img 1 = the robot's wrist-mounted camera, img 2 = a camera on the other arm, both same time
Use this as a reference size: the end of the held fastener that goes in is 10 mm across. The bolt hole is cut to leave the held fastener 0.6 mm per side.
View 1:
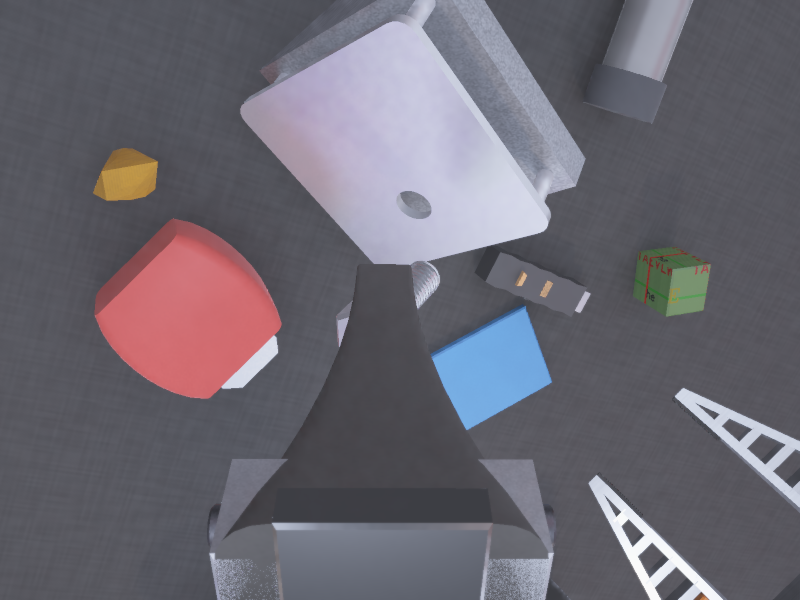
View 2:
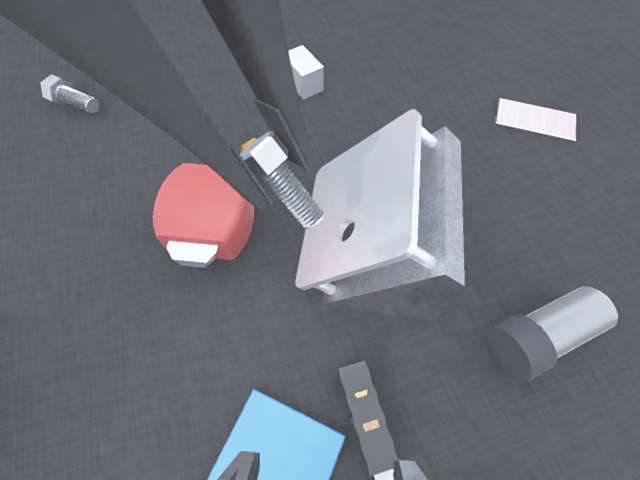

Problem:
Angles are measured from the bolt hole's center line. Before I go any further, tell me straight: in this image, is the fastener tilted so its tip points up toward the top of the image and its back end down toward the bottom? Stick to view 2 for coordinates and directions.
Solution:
No
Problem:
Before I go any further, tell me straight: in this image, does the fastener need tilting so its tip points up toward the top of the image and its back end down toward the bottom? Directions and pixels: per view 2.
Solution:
Yes
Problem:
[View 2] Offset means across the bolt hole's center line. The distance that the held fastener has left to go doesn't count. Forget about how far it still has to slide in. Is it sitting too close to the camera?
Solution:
Yes
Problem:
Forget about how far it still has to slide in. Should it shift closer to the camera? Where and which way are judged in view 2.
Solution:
No
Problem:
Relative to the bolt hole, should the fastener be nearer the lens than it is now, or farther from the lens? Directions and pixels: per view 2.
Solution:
Farther
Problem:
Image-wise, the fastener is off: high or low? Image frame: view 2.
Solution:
Low
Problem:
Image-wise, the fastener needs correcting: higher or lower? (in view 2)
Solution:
Higher
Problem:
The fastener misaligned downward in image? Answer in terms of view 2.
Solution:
Yes
